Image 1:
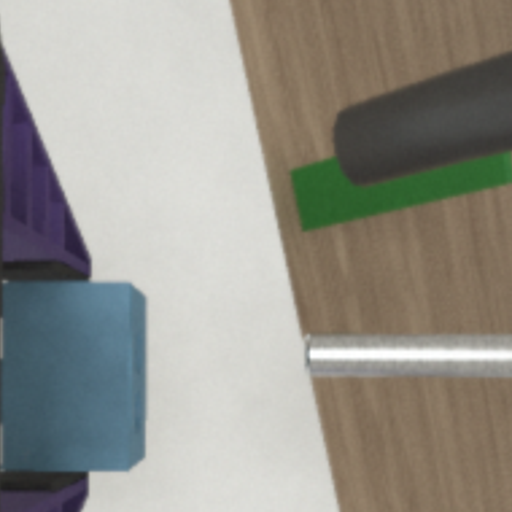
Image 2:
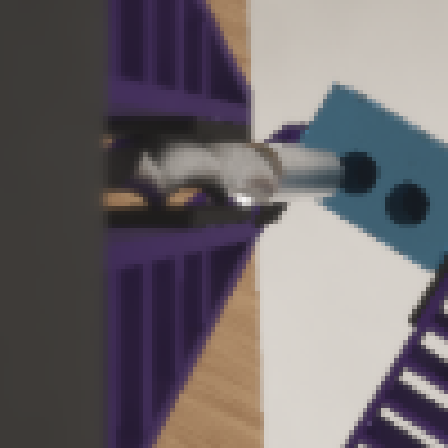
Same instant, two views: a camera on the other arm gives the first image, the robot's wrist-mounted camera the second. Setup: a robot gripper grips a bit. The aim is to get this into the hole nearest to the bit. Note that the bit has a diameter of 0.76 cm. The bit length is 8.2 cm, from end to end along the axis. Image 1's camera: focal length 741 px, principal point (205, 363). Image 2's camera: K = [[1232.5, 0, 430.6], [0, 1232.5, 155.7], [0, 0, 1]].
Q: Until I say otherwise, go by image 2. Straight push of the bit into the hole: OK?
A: Yes. It's lined up and straight, so slide it straight in.
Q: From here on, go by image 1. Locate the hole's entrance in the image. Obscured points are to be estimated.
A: (138, 353)
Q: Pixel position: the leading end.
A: (304, 354)
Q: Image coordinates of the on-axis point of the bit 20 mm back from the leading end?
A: (418, 355)
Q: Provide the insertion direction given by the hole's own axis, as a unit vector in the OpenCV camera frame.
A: [-1.00, -0.01, 0.05]
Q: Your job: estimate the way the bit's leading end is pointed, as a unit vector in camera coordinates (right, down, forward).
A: [-1.00, -0.01, 0.05]
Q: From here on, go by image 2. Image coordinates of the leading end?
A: (319, 173)
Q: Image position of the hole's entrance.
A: (356, 173)
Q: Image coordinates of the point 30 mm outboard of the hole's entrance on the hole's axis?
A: (318, 173)
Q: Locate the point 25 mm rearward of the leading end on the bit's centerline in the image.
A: (277, 173)
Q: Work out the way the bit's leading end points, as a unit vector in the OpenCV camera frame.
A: [0.13, 0.01, 0.99]
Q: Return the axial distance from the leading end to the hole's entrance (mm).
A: 29.4 mm
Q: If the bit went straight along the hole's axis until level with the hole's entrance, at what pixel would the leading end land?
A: (356, 173)
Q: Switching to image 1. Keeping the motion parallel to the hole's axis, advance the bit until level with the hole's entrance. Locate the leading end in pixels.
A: (138, 353)
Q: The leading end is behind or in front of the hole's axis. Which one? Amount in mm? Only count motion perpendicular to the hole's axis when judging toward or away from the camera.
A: 0.0 mm
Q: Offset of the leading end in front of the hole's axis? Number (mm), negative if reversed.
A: 0.0
